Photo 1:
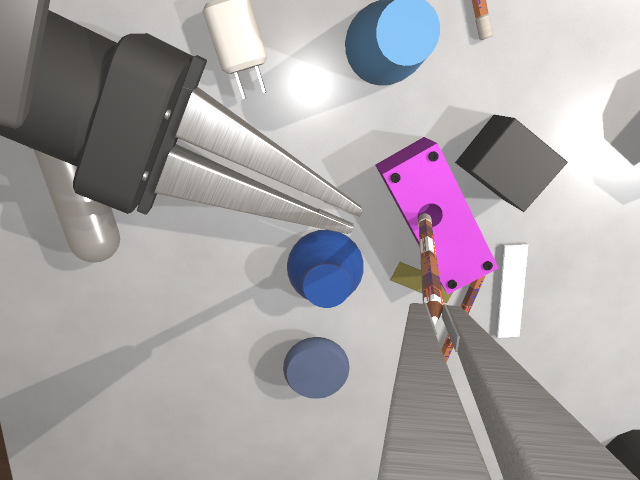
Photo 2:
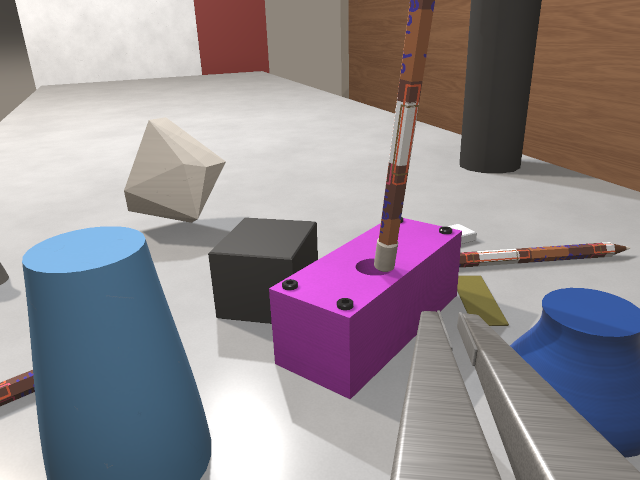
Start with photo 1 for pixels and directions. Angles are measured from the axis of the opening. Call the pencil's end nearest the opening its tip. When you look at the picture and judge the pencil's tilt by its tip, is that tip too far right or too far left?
The tip is too far right.

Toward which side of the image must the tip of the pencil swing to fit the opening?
Left

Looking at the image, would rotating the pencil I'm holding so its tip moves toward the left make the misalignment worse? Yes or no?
No

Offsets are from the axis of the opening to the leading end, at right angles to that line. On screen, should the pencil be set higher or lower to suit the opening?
higher

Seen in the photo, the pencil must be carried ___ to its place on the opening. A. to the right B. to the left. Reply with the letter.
A
